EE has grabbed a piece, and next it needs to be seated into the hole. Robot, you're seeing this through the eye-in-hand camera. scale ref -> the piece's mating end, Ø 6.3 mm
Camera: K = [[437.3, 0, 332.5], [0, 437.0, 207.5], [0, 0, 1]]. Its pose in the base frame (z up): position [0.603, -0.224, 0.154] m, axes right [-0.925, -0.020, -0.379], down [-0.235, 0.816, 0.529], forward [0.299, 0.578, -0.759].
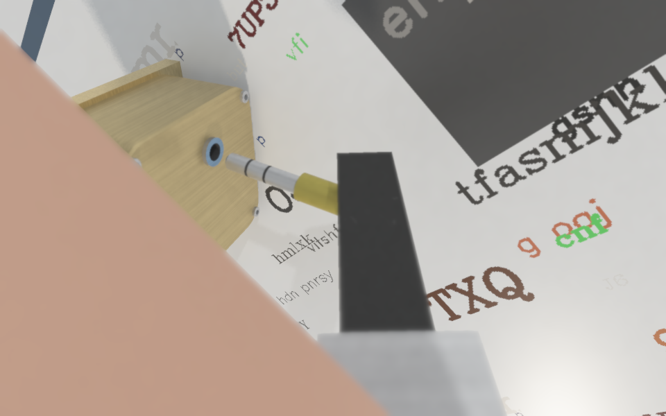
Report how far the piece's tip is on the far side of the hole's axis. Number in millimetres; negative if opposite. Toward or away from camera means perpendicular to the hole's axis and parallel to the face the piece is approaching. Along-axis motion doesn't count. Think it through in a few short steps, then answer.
Tip at [229, 160], hole at [214, 152]
Gap along the axis ≈ 11.2 mm
Pushed straight in, it lands at [203, 154]
Its miss has a component of 11.0 px closer to the camera
Scale that way ≈ 1.57 px/mm
Offset = 11.0 / 1.57 = 7.0 mm
Answer: -7.0
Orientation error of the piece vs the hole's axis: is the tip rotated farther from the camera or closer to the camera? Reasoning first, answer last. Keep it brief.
If it were straight, the piece would be seen about 58° from end-on
It's seen about 56° from end-on
Its tail end leans 58 - 56 = 2° closer to the camera, so its tip points farther from the camera
Answer: Farther
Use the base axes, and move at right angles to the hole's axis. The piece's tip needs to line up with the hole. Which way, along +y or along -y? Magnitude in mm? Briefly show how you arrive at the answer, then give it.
Move down in the image ≈ -1.8 mm, along [0.00, 0.83, 0.56]
Move farther from the camera ≈ 7.0 mm, along [0.00, 0.56, -0.83]
y: -1.8 × 0.83 + 7.0 × 0.56 = 2.4 mm
Answer: +y, 2.4 mm
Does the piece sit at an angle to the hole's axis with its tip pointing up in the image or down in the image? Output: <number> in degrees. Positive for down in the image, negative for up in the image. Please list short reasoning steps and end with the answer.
Tip at [229, 160]
30 mm back along its center line: [301, 186]
If it were straight, that would be at [304, 178]
The difference has a component of 8.7 px down in the image
At about 2.96 px/mm, that's 8.7 / 2.96 = 2.9 mm
Its tail end leans asin(2.9 / 30) = 6° that way, so its tip points up in the image
Answer: -6
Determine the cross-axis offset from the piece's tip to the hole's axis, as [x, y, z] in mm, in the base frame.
[0.0, 2.4, -6.8]
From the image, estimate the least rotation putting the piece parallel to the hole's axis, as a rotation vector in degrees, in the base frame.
[0, -5, 4]
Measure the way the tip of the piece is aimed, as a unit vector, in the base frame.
[0.99, -0.06, -0.09]
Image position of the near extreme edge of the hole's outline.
[209, 150]
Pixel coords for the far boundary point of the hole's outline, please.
[219, 153]
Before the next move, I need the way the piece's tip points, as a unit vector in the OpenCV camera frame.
[-0.89, -0.33, 0.33]
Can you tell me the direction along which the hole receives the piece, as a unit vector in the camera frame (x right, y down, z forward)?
[-0.92, -0.23, 0.30]
